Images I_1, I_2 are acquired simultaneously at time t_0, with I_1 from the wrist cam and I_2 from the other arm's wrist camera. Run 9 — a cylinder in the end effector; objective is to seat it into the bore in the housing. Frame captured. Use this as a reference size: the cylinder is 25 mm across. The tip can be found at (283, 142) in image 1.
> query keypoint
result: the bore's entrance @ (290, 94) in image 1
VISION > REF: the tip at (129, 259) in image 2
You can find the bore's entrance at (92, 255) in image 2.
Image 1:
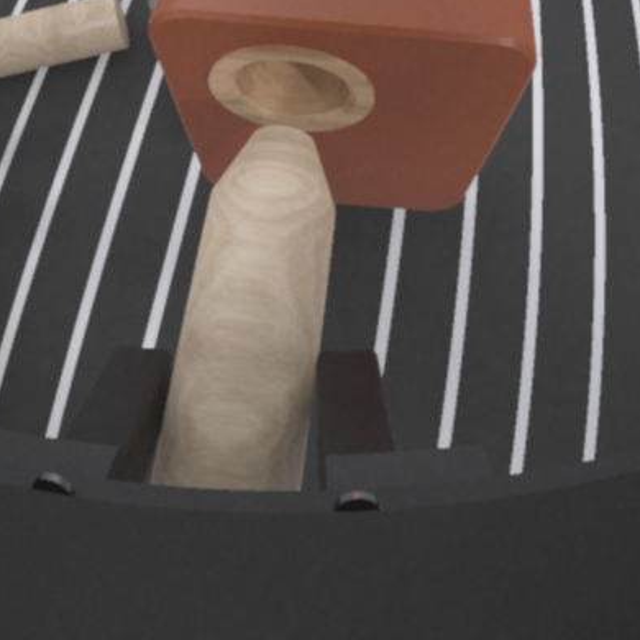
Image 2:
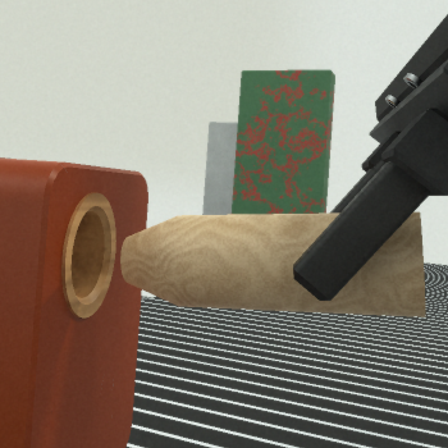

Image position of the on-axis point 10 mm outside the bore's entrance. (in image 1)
(284, 136)
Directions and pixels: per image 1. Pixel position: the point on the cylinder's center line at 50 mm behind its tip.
(244, 377)
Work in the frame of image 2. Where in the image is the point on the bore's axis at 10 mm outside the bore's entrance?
(124, 259)
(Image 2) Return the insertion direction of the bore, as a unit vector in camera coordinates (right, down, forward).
[-0.90, -0.06, 0.42]
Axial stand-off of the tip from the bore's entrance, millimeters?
11.4 mm
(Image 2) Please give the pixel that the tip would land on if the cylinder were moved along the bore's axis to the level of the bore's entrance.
(92, 255)
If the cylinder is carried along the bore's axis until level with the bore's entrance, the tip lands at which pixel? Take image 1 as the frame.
(290, 95)
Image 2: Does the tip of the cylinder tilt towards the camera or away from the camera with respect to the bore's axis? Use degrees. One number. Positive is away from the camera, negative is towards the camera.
1
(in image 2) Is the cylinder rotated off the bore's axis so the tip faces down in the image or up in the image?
Down
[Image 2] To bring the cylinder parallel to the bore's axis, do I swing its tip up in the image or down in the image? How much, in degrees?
Up, 6 degrees
